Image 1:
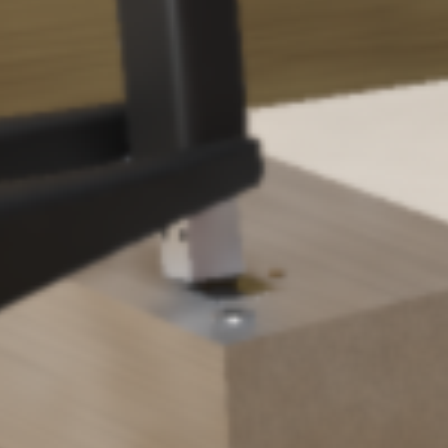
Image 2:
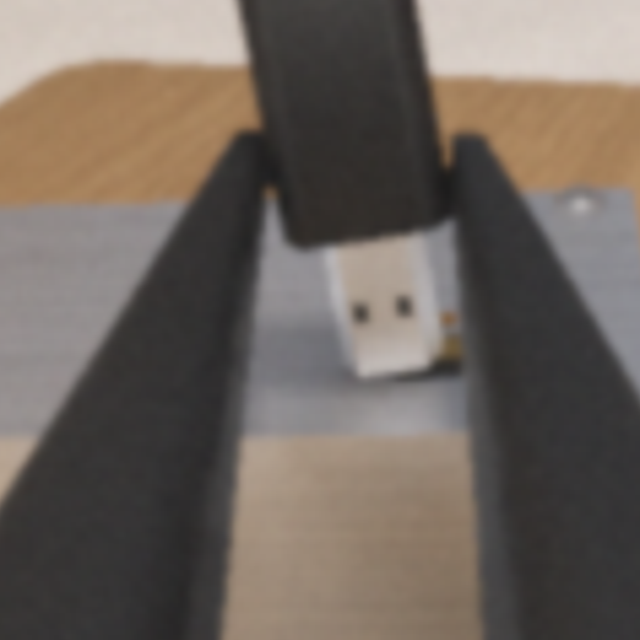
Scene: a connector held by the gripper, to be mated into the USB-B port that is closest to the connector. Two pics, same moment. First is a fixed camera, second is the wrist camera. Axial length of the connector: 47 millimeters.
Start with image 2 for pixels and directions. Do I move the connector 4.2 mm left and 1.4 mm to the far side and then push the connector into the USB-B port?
No. That move goes the wrong way. Tilt the connector's top 7° right and 3° to the near side, pivoting on its bottom. Twist it 3° clockwise, as seen from its top. Shift the connector 4.2 mm right and 1.4 mm to the far side. Then slide it straight in.
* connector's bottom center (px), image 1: (200, 275)
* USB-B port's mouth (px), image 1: (231, 286)
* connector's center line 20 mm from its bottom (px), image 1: (186, 111)
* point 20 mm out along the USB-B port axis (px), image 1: (221, 127)
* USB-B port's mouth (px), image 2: (445, 355)
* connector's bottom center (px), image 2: (394, 356)
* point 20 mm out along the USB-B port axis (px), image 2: (434, 131)
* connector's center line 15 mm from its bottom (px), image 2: (362, 188)
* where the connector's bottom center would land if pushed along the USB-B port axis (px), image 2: (394, 365)
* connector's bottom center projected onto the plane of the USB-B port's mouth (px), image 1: (201, 281)
